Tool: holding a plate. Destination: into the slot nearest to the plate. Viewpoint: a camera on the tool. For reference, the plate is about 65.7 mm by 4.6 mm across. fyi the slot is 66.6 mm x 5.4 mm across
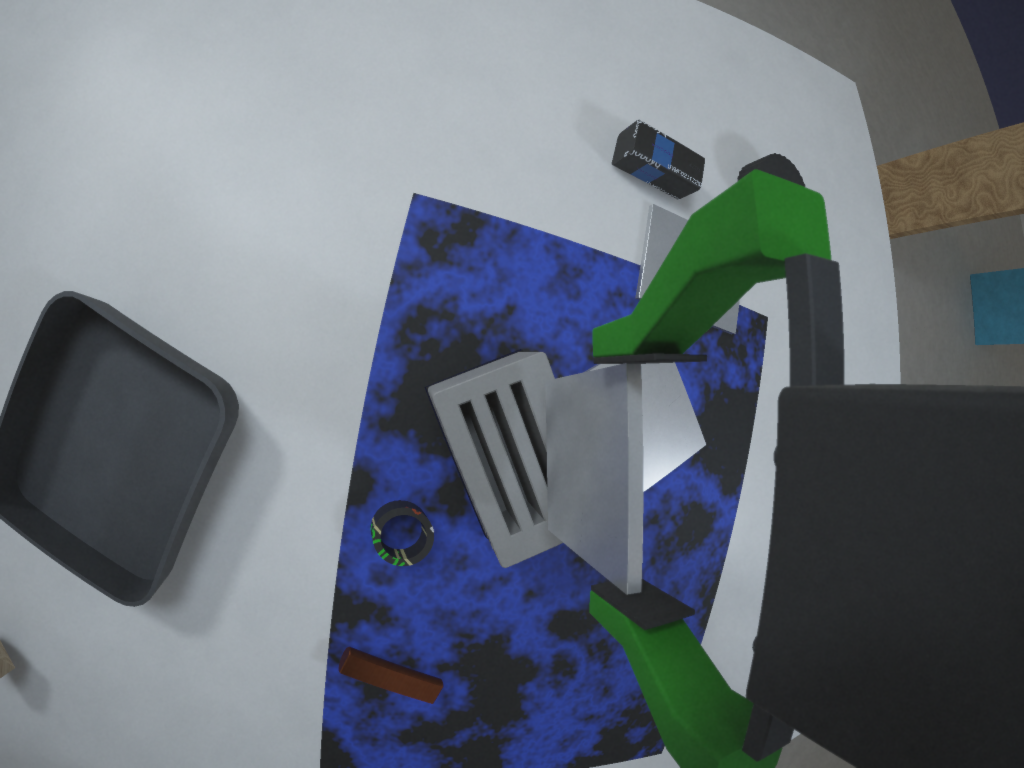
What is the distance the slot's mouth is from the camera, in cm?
23.2 cm
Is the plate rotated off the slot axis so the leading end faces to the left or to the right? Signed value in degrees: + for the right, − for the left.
1
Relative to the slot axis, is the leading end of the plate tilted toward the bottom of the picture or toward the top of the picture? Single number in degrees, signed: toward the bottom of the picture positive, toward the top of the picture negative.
7
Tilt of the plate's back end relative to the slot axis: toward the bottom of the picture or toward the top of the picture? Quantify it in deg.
Up, 7 degrees
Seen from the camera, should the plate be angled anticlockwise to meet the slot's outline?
Yes
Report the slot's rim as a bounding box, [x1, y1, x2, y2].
[510, 381, 568, 515]
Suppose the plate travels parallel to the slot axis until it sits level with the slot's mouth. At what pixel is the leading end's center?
(544, 450)
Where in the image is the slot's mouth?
(540, 450)
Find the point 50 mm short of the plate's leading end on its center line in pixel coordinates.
(591, 468)
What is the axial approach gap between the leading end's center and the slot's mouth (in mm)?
12 mm
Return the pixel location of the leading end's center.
(551, 456)
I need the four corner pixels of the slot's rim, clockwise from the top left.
(510, 385), (521, 381), (568, 510), (558, 515)
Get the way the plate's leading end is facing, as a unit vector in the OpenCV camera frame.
[-0.20, 0.05, 0.98]
